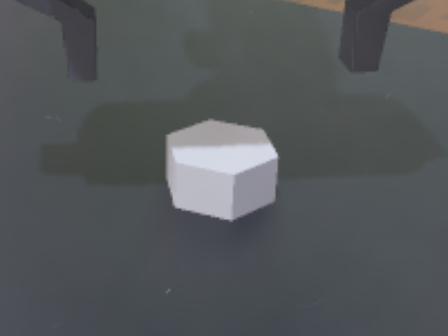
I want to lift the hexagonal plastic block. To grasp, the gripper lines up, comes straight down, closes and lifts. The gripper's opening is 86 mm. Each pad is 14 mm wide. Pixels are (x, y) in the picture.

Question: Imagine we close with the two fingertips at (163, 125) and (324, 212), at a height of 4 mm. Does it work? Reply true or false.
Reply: true
